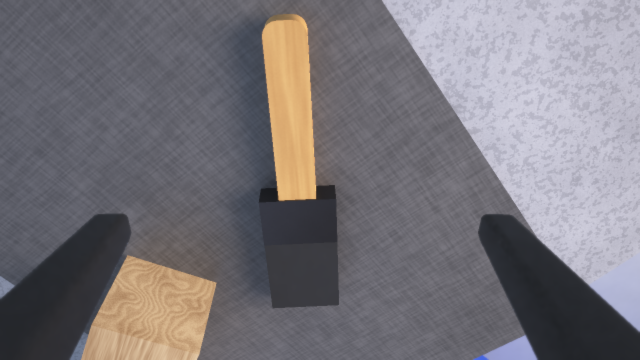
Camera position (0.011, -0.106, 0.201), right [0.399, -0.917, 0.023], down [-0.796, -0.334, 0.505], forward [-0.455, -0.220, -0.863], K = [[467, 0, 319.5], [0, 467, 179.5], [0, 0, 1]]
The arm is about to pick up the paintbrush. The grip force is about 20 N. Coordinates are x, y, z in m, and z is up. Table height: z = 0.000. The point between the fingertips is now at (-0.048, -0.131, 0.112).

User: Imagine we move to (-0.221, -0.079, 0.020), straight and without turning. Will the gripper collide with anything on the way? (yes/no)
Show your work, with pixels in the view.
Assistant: Path of the gripper's tip: (306, 225) to (99, 334)
Height above the table: 0.112 m to 0.020 m
After 0.168 m, a finger hits the block at (197, 354).
Answer: yes

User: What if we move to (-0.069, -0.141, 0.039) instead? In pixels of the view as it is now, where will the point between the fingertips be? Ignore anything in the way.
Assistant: (310, 164)

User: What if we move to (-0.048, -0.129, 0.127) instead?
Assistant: (301, 267)

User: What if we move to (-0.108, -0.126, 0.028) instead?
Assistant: (244, 212)
